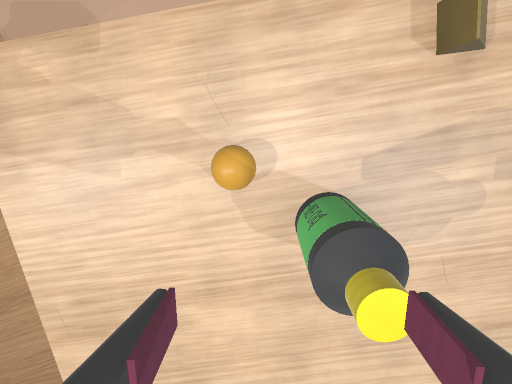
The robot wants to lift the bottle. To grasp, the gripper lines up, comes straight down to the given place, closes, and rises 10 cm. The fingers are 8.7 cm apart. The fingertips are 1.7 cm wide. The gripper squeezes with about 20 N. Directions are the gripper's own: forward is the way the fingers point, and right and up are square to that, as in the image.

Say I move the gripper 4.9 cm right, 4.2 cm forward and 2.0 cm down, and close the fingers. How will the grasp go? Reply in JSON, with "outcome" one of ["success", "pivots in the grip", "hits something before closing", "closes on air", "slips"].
{"outcome": "success"}

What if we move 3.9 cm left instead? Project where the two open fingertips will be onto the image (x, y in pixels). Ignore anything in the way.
(77, 305) and (302, 308)

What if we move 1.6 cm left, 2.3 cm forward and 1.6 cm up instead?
(154, 244) and (349, 246)

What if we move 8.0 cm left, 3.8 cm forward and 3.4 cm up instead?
(33, 195) and (208, 196)

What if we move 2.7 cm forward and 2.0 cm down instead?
(195, 309) and (375, 311)
